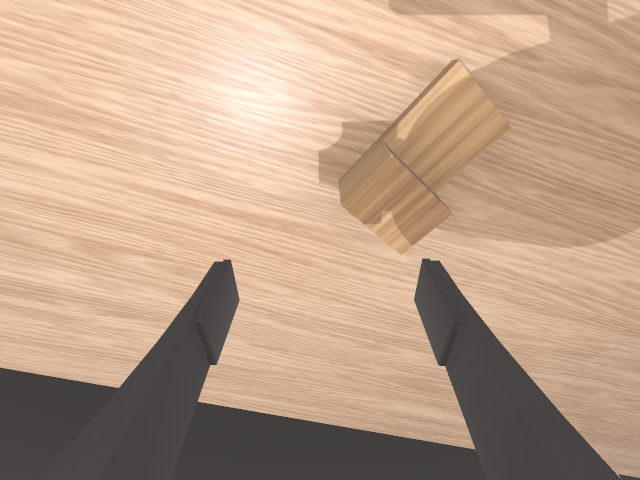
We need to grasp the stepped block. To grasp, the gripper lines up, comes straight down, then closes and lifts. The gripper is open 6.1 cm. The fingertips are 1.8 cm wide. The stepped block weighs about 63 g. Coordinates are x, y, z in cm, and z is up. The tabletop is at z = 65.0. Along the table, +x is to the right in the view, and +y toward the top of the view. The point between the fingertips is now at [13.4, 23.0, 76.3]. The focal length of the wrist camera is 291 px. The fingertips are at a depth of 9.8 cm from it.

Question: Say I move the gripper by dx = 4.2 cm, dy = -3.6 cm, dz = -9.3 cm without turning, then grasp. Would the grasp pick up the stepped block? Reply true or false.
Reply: false
